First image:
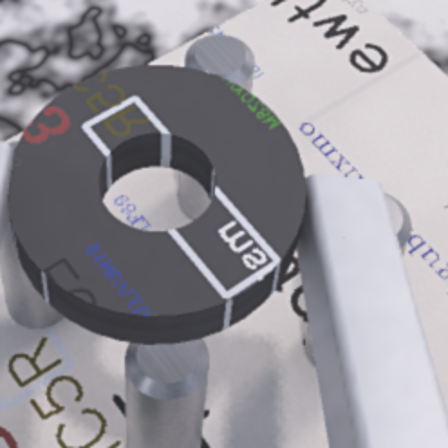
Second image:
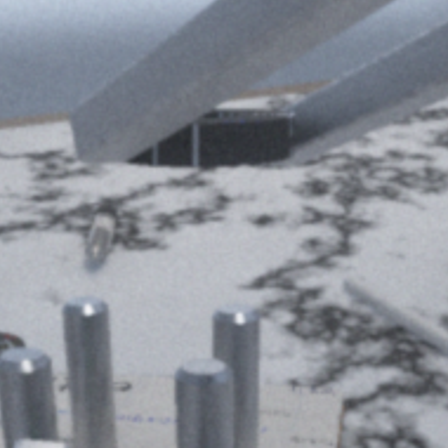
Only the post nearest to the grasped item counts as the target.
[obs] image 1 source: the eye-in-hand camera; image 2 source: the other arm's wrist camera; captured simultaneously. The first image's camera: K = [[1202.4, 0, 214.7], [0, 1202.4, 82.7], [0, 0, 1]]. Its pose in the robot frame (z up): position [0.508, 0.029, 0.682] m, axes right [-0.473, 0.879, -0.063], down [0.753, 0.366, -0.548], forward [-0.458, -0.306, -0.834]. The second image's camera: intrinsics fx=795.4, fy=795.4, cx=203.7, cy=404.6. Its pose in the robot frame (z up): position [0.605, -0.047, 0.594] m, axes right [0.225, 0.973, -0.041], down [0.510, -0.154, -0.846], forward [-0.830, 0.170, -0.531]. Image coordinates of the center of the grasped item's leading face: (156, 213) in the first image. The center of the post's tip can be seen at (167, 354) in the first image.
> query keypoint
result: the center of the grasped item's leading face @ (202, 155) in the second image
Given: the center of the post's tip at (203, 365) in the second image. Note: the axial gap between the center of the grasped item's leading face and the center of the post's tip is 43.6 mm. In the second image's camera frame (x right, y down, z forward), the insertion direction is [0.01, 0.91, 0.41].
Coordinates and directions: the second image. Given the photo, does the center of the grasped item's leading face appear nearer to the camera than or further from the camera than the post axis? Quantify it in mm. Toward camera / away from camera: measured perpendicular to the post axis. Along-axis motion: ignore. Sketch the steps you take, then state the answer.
The second image: leading end at (202, 155), post at (203, 365)
The first image: leading end at (156, 213), post at (167, 354)
Let g be the gap along the axis, d the offset away from the second image's camera, and s the offset to the right in the second image
s ≈ 0.2 mm
In the second image it looks 39.3 mm out along the axis: 0.93 g + 0.36 d = 39.3
In the first image it looks -2.0 mm across the axis (right is positive): 0.64 d + 0.77 s = -2.0
Solving: g = 43.6 mm, d = -3.4 mm
Final answer: nearer, 3.4 mm
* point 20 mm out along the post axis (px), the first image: (170, 289)
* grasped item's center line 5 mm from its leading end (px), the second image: (201, 127)
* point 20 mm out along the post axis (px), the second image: (202, 274)
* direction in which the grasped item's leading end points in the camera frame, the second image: [0.01, 0.91, 0.41]
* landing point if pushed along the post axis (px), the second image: (204, 371)
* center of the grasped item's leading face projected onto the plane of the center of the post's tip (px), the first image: (153, 371)
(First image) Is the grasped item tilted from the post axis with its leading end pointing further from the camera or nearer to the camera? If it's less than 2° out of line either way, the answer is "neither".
neither
